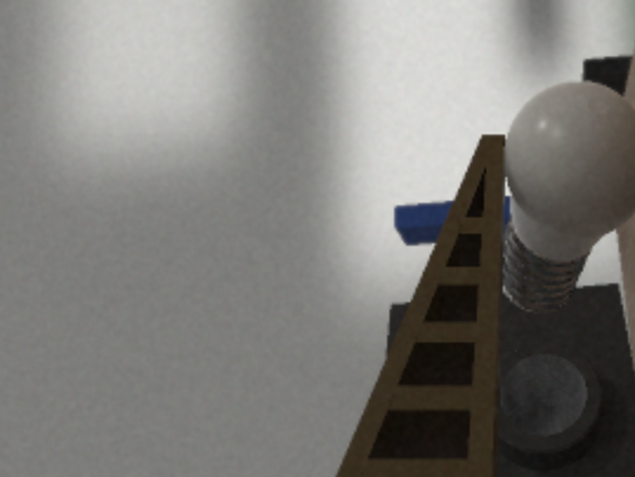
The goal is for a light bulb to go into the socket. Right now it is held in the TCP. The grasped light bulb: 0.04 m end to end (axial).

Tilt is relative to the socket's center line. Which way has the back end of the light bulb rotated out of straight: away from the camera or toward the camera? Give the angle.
Toward the camera, 8°

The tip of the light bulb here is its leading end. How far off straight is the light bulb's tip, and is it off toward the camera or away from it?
8°, away from the camera

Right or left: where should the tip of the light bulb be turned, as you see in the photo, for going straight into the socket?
right

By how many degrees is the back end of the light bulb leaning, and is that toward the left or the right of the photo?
16°, toward the right.

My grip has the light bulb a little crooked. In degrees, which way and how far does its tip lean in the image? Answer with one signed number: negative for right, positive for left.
16°
